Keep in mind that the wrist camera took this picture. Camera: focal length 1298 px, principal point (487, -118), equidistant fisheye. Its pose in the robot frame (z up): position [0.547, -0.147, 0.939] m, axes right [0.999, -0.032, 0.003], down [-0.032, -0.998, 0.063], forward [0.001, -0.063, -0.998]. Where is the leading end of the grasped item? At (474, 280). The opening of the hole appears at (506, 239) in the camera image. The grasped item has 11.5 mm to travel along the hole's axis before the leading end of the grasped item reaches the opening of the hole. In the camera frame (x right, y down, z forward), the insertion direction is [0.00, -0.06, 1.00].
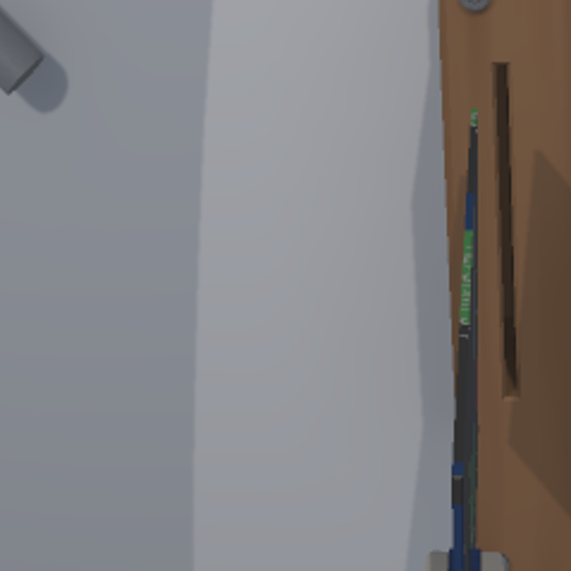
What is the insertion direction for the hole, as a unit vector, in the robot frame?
[0.00, 0.00, -1.00]
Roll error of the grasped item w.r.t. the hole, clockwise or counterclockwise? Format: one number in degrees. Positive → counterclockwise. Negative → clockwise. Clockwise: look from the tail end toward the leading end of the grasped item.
-2
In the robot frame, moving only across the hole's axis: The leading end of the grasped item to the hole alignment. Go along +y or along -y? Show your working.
Move right ≈ 4.9 mm, along [1.00, -0.02, 0.00]
Move farther from the camera ≈ -2.3 mm, along [-0.02, -1.00, 0.00]
y: 4.9 × -0.02 + -2.3 × -1.0 = 2.2 mm
Final answer: +y
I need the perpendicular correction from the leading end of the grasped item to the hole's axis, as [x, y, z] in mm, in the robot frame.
[4.9, 2.2, 0.0]
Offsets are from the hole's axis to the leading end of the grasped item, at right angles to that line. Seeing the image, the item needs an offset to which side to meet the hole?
The right
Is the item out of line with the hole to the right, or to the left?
left
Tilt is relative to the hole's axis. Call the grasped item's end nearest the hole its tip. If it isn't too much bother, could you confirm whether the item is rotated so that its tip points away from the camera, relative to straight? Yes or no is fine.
No
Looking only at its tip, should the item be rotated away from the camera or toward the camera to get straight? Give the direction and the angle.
Away from the camera, 6°
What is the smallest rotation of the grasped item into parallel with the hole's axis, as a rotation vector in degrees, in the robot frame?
[-6, 1, 0]
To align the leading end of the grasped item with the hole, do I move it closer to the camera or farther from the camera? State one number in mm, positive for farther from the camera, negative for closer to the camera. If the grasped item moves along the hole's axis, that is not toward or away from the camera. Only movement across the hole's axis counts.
-2.3
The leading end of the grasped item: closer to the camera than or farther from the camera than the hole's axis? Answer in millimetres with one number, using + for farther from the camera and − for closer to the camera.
2.3
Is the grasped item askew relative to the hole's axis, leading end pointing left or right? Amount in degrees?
Right, 1°
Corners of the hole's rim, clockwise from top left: (495, 69), (507, 68), (517, 395), (505, 395)
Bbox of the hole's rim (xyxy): [495, 68, 517, 395]
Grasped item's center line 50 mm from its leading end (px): (468, 481)
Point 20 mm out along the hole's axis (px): (509, 286)
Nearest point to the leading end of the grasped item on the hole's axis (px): (508, 265)
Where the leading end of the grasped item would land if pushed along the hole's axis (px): (475, 253)
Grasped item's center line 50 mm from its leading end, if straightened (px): (471, 440)
